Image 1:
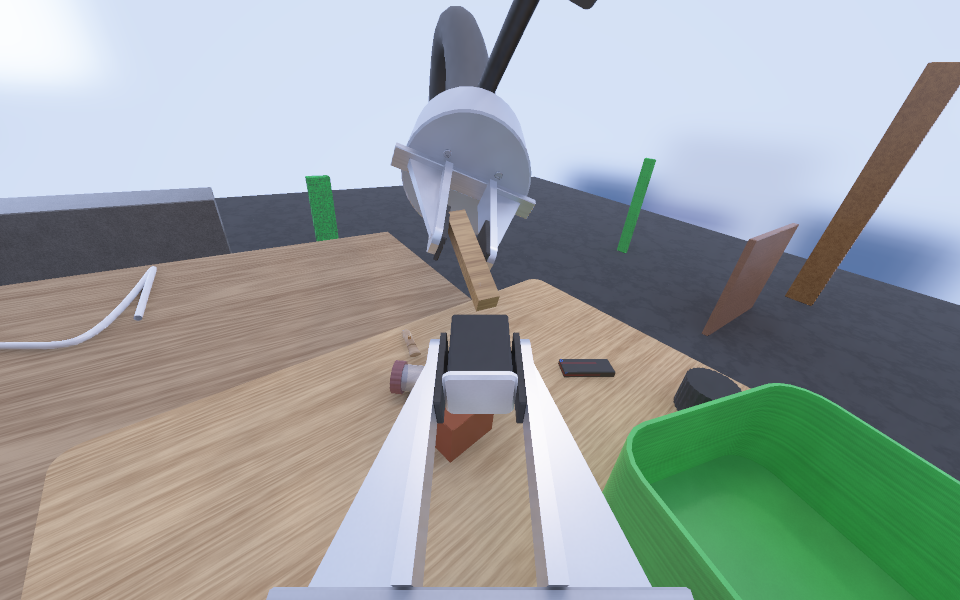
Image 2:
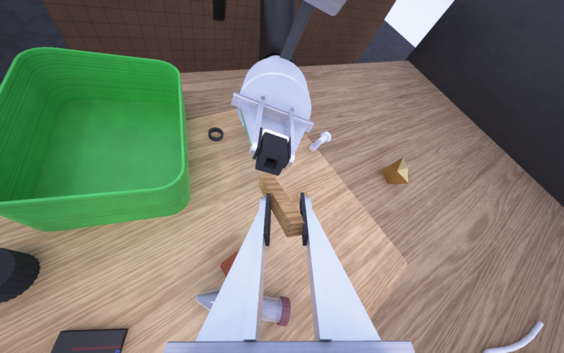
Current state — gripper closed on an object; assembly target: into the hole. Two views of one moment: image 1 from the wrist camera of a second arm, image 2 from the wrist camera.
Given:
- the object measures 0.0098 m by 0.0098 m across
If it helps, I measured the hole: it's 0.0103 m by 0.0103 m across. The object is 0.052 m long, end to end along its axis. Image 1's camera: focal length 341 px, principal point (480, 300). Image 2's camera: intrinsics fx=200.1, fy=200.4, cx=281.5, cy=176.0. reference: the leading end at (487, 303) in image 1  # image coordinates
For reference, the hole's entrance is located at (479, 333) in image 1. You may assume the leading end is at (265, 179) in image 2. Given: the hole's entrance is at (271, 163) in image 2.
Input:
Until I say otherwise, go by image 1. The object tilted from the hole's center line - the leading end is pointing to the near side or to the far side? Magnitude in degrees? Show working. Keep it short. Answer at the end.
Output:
Leading end at (487, 303)
50 mm back along its center line: (456, 220)
If it were straight, that would be at (486, 239)
The difference has a component of 24.4 px to the near side
At about 1.62 px/mm, that's 24.4 / 1.62 = 15.1 mm
Its rear end leans asin(15.1 / 50) = 18° that way, so its leading end points to the far side
=> 18° to the far side

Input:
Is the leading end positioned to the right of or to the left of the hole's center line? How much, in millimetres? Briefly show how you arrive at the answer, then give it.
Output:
Leading end at (487, 303), hole at (479, 333)
Gap along the axis ≈ 18.2 mm
Pushed straight in, it lands at (488, 335)
Its miss has a component of 8.6 px right
Scale that way ≈ 2.47 px/mm
Offset = 8.6 / 2.47 = 3.5 mm
=> 3.5 mm right

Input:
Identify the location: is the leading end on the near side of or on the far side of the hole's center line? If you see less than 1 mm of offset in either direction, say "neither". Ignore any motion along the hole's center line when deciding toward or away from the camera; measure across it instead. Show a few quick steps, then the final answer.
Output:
Image 1: leading end at (487, 303), hole at (479, 333)
Image 2: leading end at (265, 179), hole at (271, 163)
Let g be the gap along the axis, d the offset away from image 1's camera, and s the offset to the right in image 1
s ≈ 3.5 mm
In image 1 it looks 12.9 mm out along the axis: 0.76 g - 0.64 d + 0.01 s = 12.9
In image 2 it looks 12.3 mm out along the axis: 0.66 g + 0.71 d - 0.24 s = 12.3
Solving: g = 18.2 mm, d = 1.6 mm
=> Far side

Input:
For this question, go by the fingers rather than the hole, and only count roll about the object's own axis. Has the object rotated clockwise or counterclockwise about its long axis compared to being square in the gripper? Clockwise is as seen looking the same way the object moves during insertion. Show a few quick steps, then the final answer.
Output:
Across its leading end, its midline runs from (477, 306) to (498, 301)
Square in the fingers, that would run from (478, 304) to (497, 303)
So it's rolled about 17° clockwise
=> Clockwise

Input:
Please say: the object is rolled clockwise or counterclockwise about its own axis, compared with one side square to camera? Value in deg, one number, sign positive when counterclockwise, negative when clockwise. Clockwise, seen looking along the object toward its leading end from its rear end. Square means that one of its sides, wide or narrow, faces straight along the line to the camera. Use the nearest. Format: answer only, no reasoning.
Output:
18
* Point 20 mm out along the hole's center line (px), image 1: (479, 298)
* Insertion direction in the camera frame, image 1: [0.00, 0.70, -0.72]
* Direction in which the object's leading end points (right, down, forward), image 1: [0.31, 0.84, -0.44]
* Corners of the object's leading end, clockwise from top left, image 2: (260, 174), (272, 174), (269, 185), (258, 185)
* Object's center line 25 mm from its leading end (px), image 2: (278, 200)
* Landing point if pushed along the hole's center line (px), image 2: (266, 163)

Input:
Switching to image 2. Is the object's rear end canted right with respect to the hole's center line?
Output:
Yes
